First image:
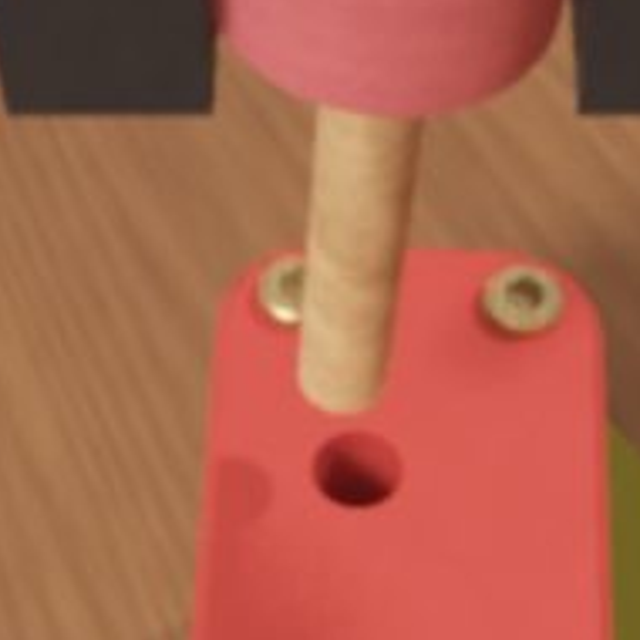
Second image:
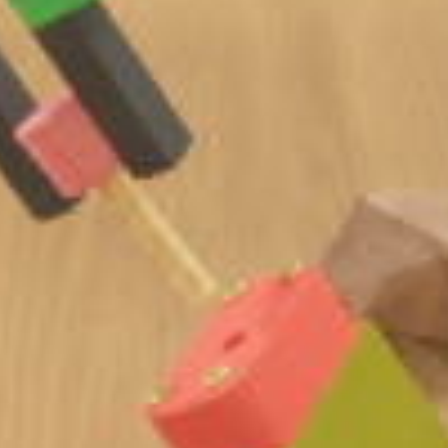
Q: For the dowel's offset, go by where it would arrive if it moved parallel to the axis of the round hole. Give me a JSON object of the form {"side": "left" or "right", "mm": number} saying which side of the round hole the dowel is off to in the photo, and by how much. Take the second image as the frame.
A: {"side": "right", "mm": 1.0}
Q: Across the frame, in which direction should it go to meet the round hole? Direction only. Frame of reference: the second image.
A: left
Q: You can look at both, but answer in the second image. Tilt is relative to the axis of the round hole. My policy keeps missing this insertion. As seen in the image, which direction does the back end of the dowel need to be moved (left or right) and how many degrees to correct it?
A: Right, 3 degrees
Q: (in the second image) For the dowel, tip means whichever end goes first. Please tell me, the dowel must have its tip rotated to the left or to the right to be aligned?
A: To the left.
